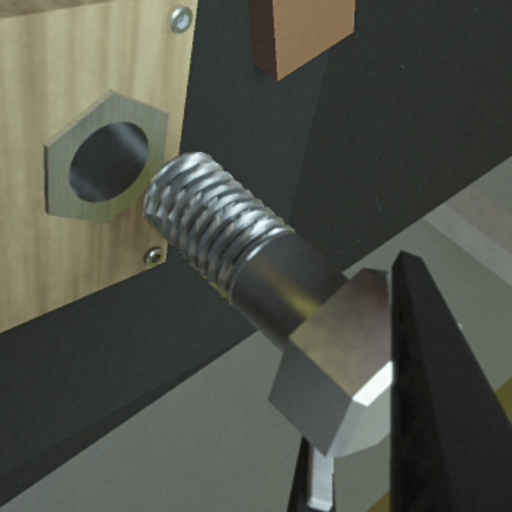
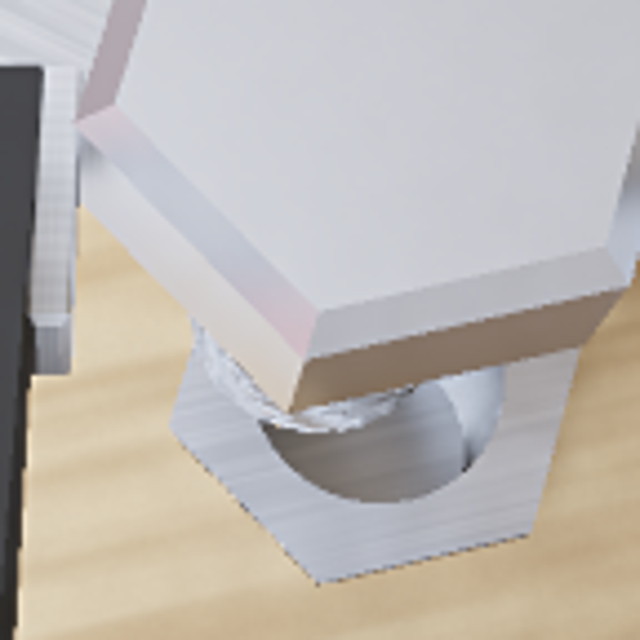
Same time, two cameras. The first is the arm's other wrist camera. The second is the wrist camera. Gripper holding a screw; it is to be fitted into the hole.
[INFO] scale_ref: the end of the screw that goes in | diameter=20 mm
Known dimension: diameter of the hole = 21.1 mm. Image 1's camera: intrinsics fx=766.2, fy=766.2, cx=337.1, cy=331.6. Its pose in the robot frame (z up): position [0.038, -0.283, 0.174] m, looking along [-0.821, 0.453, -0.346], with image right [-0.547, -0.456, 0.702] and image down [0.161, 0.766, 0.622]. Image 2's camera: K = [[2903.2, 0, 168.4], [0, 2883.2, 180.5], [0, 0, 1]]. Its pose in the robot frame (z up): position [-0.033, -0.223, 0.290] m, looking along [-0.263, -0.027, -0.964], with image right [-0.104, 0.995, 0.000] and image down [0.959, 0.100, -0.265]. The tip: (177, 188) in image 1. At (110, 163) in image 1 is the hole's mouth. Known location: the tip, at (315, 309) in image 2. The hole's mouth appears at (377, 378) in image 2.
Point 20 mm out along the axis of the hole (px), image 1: (165, 213)
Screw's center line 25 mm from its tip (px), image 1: (254, 259)
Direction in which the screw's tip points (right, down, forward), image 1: [-0.69, -0.64, 0.34]
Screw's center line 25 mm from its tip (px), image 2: (340, 229)
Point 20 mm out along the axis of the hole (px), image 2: (396, 326)
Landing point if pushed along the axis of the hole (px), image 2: (303, 362)
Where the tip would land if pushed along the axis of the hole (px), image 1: (121, 139)
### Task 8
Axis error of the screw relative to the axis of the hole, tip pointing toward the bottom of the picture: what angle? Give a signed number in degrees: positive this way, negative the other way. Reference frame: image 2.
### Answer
0
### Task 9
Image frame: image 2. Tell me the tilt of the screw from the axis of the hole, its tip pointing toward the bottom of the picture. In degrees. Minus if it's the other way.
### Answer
0
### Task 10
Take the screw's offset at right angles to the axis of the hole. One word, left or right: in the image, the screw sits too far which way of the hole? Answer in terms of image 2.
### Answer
left
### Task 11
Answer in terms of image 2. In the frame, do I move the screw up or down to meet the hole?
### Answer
down
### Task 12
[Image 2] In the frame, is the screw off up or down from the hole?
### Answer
up
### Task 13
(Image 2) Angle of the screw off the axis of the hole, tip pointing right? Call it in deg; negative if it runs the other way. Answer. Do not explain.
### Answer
-1
